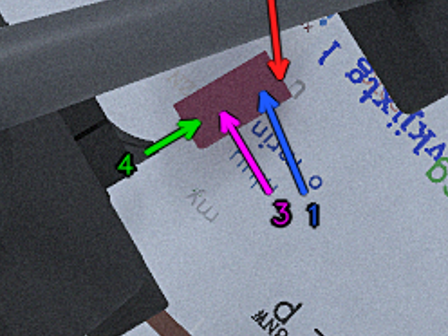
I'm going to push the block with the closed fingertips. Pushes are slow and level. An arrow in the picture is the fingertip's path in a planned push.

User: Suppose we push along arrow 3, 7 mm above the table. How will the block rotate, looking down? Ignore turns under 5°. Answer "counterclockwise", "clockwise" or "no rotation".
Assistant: clockwise
